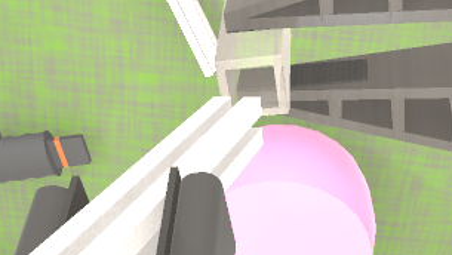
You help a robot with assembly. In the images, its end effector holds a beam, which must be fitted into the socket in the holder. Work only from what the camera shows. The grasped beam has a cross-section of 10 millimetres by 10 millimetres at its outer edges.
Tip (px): [238, 120]
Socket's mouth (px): [252, 88]
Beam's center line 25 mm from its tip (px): [199, 160]
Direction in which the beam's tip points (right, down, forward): [0.28, -0.41, 0.87]
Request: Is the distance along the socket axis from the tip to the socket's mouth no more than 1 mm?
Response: No
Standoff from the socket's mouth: 17.1 mm
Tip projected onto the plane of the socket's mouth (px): [243, 79]
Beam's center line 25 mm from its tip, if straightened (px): [230, 194]
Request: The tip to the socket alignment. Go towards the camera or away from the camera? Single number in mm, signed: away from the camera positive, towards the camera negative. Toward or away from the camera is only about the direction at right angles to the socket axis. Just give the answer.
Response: 2.2
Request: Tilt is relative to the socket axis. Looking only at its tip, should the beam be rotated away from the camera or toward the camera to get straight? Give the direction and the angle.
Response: Toward the camera, 14°
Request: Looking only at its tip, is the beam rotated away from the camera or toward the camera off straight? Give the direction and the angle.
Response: Away from the camera, 14°
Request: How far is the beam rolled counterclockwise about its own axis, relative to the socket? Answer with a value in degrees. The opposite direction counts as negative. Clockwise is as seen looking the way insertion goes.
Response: -3
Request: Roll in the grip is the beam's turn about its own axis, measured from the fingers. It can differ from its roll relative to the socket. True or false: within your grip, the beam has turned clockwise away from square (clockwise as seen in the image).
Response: True
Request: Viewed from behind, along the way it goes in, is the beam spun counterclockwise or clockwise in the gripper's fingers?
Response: clockwise
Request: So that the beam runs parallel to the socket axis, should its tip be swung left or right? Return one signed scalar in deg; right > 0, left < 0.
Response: -14
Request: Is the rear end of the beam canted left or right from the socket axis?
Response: Left
